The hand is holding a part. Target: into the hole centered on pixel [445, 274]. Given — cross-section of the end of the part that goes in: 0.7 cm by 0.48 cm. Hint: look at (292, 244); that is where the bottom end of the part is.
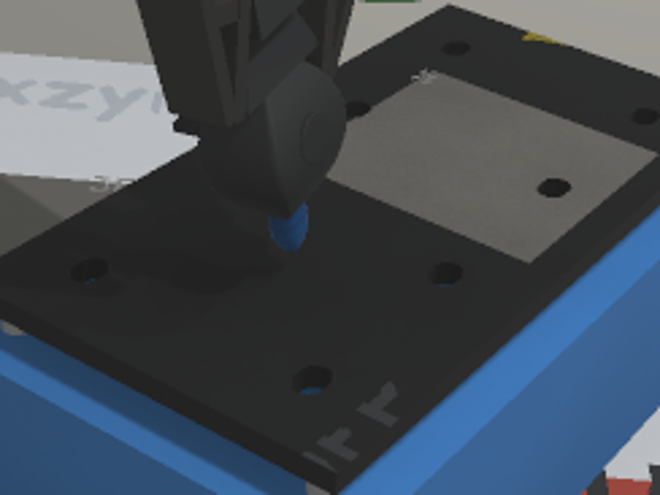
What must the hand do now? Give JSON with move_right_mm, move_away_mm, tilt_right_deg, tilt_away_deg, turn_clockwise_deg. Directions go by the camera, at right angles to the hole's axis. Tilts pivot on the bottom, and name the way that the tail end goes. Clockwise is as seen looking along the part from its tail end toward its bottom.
{"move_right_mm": 24.4, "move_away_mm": 4.5, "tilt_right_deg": 11, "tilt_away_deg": 6, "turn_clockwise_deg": 6}

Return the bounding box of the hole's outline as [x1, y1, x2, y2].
[425, 262, 464, 285]

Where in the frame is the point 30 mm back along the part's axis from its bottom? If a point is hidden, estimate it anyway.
(262, 77)

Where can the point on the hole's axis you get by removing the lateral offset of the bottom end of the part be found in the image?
(449, 245)
